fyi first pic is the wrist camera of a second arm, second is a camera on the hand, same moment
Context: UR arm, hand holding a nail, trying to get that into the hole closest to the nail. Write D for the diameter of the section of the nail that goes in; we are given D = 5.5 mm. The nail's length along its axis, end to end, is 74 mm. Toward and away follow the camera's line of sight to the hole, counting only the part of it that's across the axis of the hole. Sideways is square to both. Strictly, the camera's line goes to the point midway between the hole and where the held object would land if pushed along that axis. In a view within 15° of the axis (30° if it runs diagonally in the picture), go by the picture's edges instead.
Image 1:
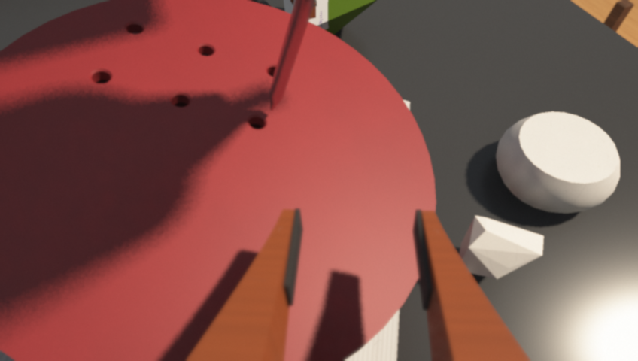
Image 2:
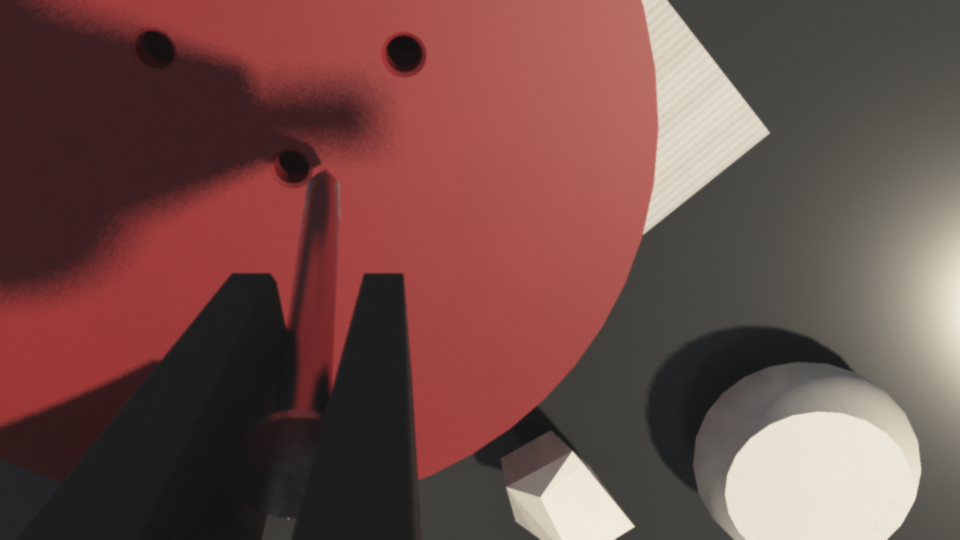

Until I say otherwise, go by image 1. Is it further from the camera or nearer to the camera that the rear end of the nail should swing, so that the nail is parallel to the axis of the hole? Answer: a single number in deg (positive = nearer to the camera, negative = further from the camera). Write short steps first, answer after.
If it were straight, the nail would be seen about 42° from end-on
It's seen about 45° from end-on
Its rear end leans 45 - 42 = 3° further from the camera, so its tip points nearer to the camera
So: 3
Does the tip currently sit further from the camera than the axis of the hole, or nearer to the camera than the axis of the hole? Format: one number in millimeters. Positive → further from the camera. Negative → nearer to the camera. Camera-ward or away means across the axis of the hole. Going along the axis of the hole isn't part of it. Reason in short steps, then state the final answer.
Image 1: tip at (271, 109), hole at (257, 121)
Image 2: tip at (325, 170), hole at (291, 168)
Let g be the gap along the axis, d the offset away from image 1's camera, and s the offset to the right in image 1
s ≈ 4.4 mm
In image 1 it looks 5.4 mm out along the axis: 0.64 g + 0.77 d - 0.02 s = 5.4
In image 2 it looks -2.1 mm out along the axis: 0.4 g - 0.89 d + 0.21 s = -2.1
Solving: g = 2.9 mm, d = 4.7 mm
So: 4.7
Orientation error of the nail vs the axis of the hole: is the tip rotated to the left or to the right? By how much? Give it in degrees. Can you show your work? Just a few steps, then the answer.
Tip at (271, 109)
30 mm back along its center line: (291, 44)
If it were straight, that would be at (285, 46)
The difference has a component of 6.2 px to the right
At about 3.22 px/mm, that's 6.2 / 3.22 = 1.9 mm
Its rear end leans asin(1.9 / 30) = 4° that way, so its tip points to the left
So: Left, 4°
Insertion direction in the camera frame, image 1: [-0.24, 0.51, 0.83]
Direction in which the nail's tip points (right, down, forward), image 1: [-0.30, 0.54, 0.78]
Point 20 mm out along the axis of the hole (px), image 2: (270, 216)
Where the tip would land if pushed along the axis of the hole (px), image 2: (327, 164)
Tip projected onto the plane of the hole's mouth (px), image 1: (270, 114)
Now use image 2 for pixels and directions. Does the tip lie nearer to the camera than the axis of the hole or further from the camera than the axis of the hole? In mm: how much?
Nearer, 3.3 mm
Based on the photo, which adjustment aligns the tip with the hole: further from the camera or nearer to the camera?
Further
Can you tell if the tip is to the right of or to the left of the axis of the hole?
Right
